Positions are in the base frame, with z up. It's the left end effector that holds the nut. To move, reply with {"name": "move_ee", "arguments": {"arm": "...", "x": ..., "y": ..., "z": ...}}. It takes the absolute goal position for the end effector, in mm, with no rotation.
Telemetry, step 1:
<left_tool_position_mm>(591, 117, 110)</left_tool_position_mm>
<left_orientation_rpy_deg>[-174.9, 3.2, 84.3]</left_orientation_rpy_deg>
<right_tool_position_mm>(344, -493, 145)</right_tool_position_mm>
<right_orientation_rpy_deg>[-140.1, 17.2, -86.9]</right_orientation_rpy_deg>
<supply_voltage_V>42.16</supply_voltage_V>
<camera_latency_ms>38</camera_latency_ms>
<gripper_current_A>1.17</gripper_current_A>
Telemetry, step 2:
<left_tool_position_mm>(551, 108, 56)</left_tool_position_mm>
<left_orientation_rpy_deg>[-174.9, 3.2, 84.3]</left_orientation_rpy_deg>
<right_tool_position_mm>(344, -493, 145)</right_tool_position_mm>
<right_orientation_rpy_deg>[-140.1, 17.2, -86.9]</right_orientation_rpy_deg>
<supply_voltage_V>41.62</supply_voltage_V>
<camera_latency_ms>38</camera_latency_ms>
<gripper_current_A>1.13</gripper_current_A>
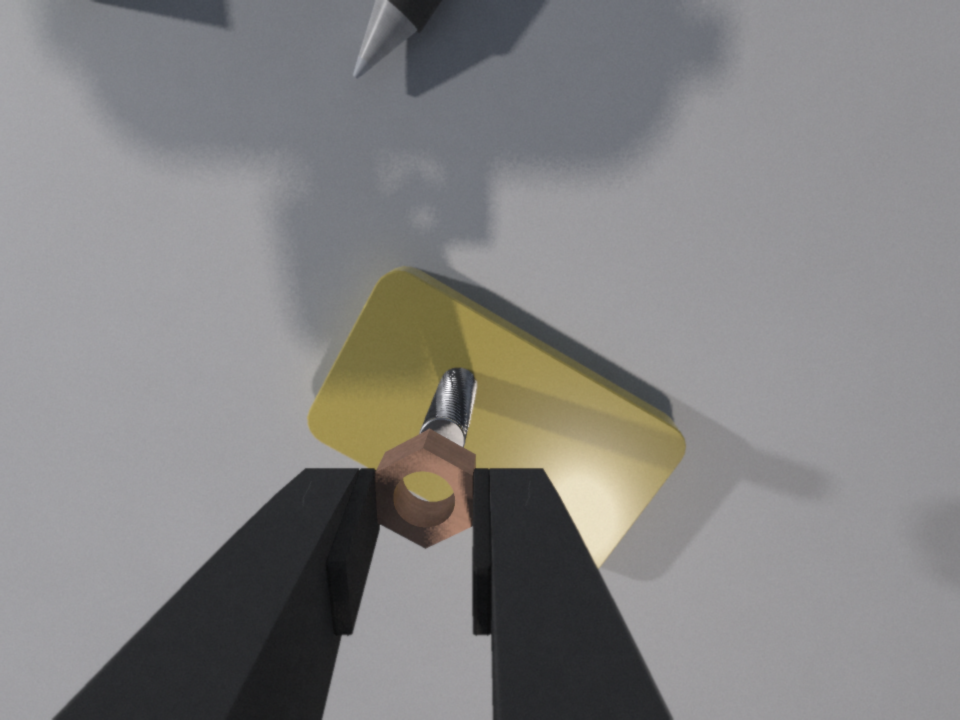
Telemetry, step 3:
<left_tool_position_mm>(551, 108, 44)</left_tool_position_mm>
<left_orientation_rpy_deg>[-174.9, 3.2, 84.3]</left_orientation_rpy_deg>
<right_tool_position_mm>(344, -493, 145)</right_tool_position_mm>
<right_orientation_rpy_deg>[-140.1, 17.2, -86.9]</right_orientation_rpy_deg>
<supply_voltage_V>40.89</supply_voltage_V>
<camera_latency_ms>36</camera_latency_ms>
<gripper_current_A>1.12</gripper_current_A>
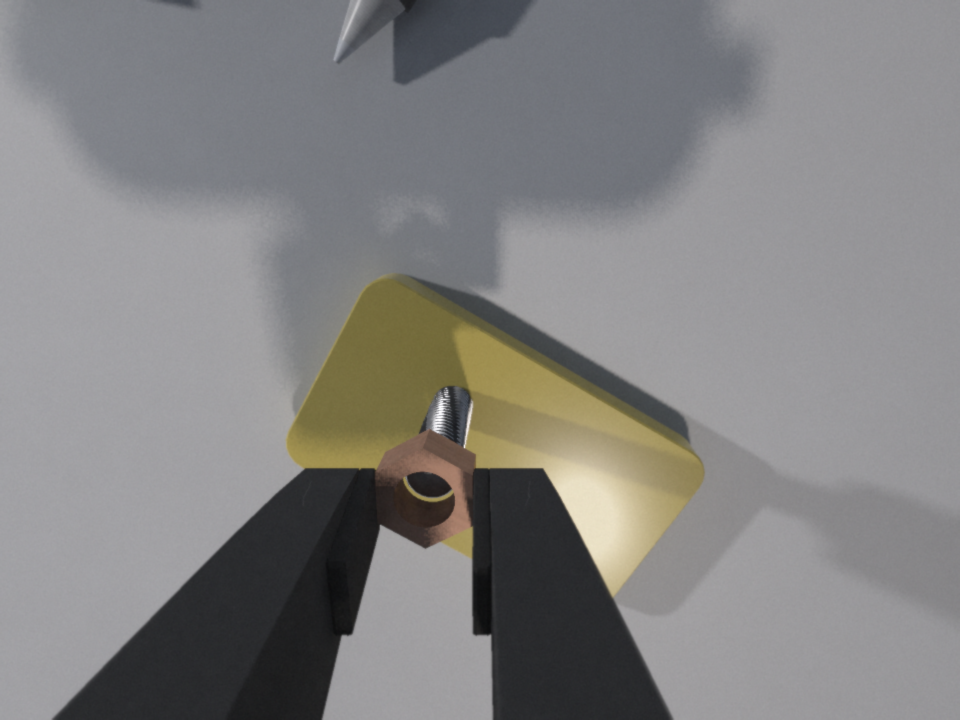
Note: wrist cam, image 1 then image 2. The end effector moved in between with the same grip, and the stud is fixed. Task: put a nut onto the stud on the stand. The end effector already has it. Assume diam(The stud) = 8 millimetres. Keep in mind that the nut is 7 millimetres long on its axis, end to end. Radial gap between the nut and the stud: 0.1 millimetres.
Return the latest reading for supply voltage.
40.89 V
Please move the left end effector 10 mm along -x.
{"name": "move_ee", "arguments": {"arm": "left", "x": 541, "y": 108, "z": 44}}
